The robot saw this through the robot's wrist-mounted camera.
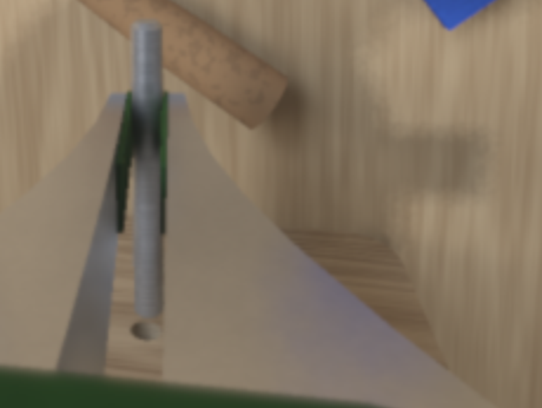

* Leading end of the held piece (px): (149, 312)
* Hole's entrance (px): (145, 330)
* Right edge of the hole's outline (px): (161, 331)
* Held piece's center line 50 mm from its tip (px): (146, 24)
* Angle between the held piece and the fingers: 90°
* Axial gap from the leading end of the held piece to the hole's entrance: 2.0 mm
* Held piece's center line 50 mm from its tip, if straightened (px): (161, 22)
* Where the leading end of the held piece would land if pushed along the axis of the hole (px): (148, 323)
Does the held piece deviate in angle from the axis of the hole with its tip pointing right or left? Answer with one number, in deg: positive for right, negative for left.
3
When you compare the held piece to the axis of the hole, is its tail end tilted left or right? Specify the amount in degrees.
Left, 3°
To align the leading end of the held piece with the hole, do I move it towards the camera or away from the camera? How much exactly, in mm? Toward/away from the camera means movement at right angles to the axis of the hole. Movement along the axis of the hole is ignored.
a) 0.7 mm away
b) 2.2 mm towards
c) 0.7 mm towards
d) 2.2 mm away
b
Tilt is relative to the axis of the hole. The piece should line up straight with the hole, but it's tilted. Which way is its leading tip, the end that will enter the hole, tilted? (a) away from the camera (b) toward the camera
a
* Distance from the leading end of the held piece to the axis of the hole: 2.2 mm
